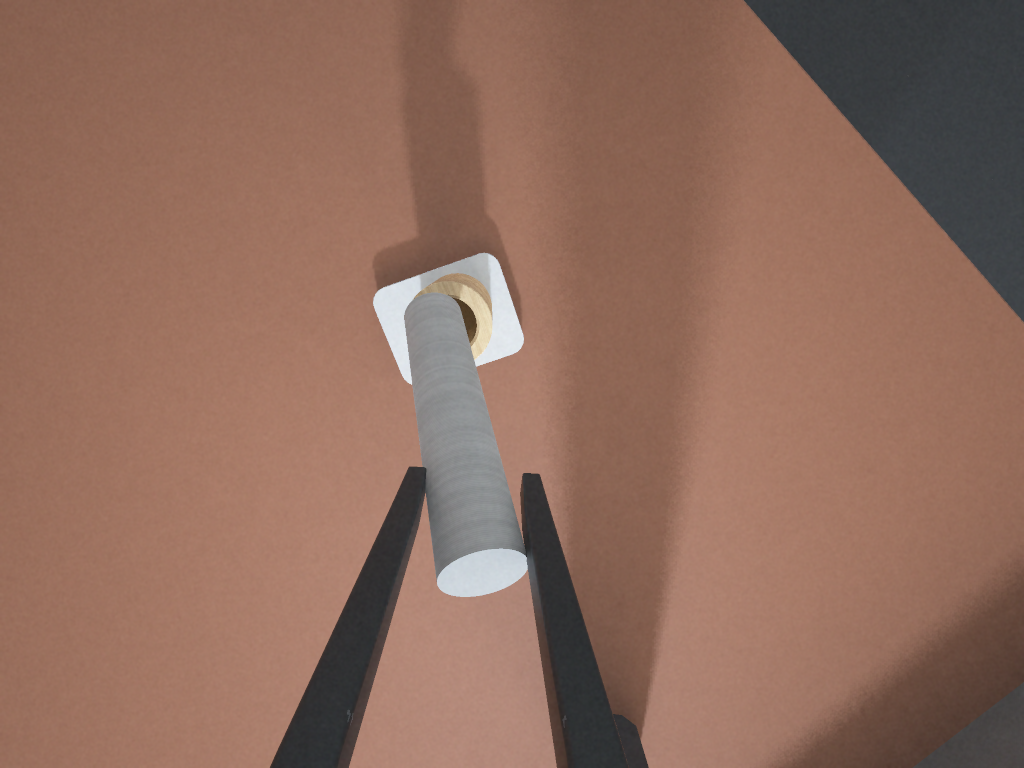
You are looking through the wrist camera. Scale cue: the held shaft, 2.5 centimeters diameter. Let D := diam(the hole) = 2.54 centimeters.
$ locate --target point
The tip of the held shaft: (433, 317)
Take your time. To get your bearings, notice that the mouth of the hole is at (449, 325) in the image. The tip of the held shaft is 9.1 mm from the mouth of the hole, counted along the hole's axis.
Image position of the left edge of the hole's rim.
(421, 325)
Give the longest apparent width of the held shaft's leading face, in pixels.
57 px
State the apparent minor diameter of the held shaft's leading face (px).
47 px
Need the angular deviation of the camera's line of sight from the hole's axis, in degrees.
10.0°
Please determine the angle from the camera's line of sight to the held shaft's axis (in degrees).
35.1°
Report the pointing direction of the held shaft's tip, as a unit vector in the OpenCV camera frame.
[-0.22, -0.67, 0.71]
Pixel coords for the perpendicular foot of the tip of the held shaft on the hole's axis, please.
(447, 328)
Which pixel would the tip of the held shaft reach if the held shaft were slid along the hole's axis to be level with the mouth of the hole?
(435, 314)
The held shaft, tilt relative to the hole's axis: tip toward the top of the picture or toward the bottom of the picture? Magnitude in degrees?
Up, 26.9°
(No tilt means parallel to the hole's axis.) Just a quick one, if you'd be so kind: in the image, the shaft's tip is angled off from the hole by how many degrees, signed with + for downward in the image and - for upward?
-26.9°
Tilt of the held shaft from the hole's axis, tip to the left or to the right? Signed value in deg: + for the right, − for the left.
-10.9
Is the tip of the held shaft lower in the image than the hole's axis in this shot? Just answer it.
No
